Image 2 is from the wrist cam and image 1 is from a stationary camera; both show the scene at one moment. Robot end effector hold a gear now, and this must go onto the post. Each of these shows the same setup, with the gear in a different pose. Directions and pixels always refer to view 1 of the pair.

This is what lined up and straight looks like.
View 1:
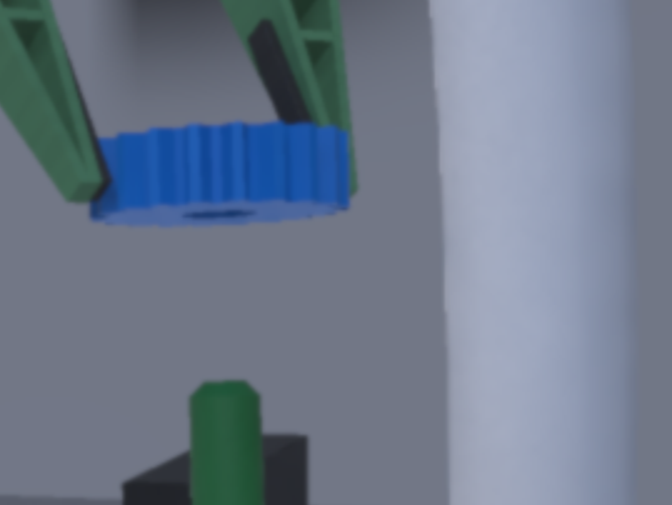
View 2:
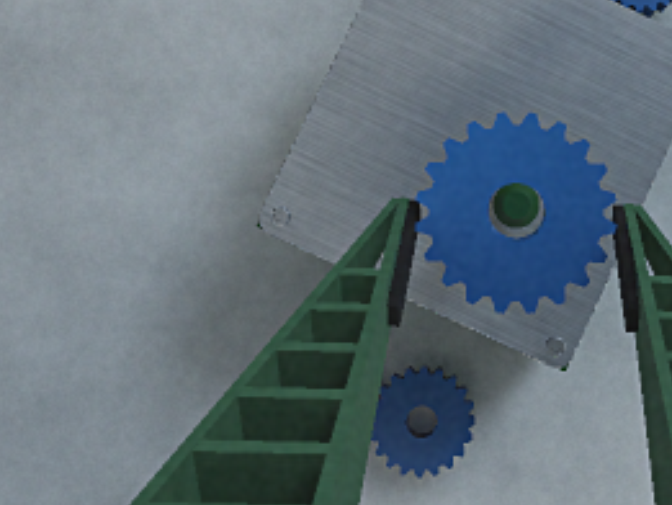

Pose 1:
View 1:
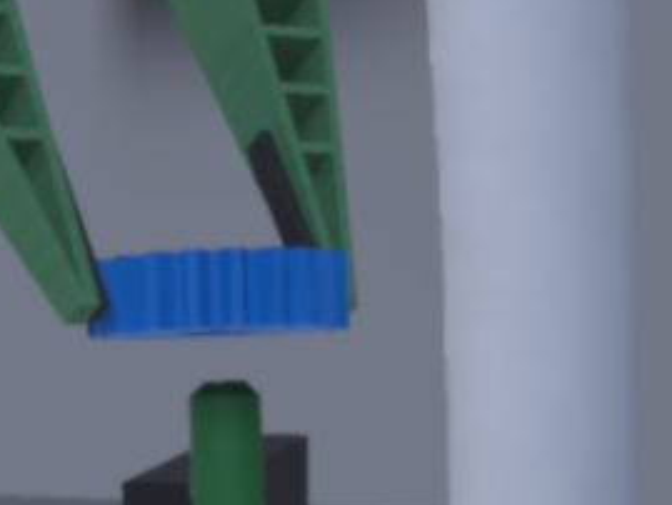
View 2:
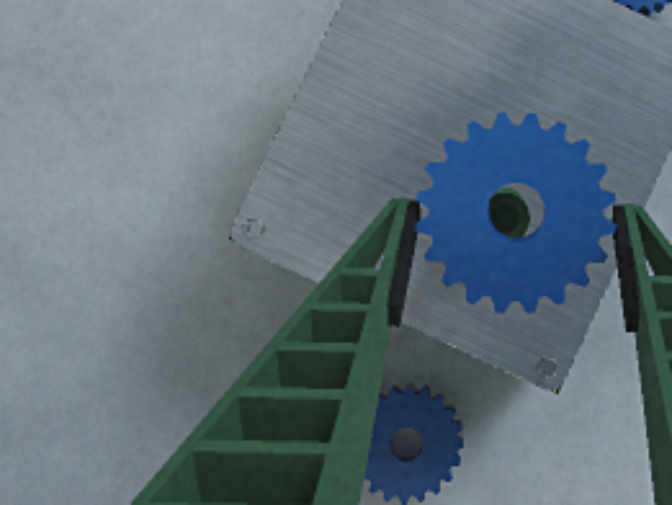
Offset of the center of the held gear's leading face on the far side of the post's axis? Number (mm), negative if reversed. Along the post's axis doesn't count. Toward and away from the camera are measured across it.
-3

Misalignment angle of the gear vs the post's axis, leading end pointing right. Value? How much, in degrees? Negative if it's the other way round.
0
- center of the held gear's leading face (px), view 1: [217, 333]

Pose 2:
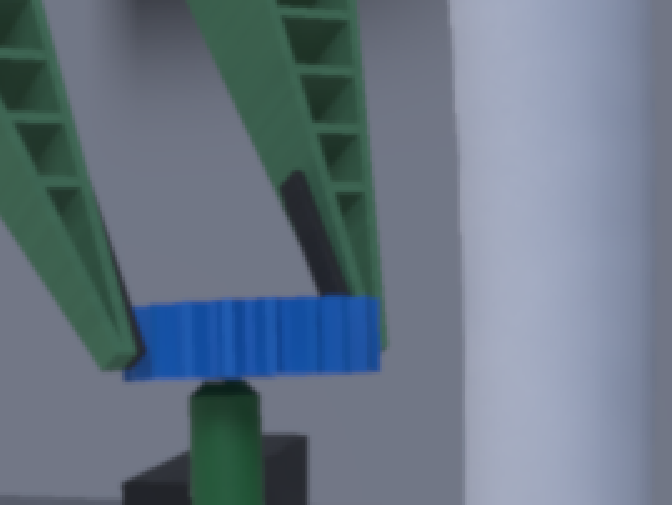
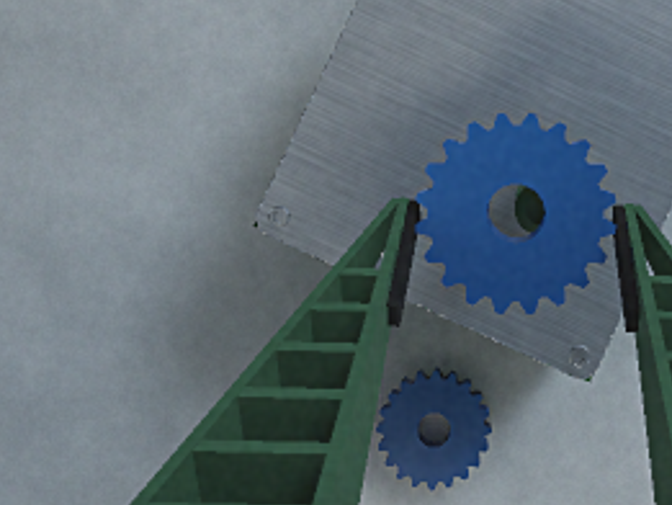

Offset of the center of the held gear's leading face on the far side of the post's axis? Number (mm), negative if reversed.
2

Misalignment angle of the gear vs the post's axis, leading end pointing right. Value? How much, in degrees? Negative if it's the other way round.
0
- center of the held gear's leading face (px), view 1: [251, 377]

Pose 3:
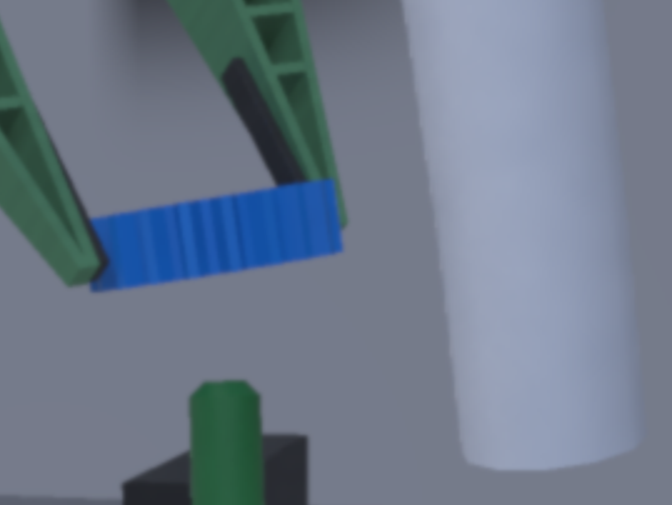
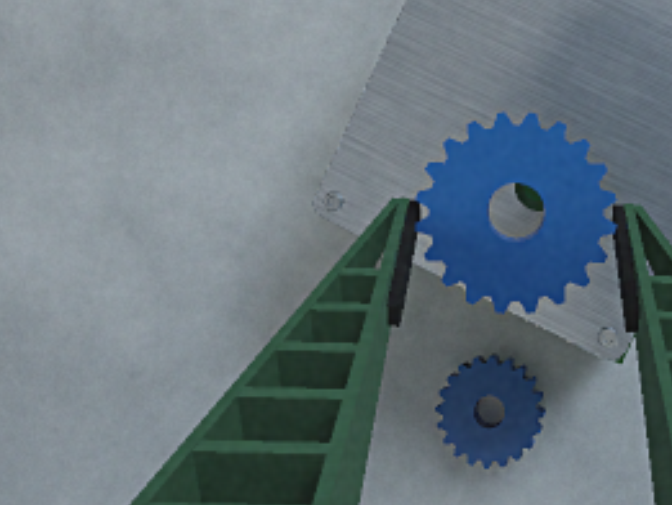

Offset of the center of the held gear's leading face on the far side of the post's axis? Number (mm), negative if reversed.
4

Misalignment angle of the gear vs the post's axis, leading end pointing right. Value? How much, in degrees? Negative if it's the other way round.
7
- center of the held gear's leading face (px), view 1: [216, 272]
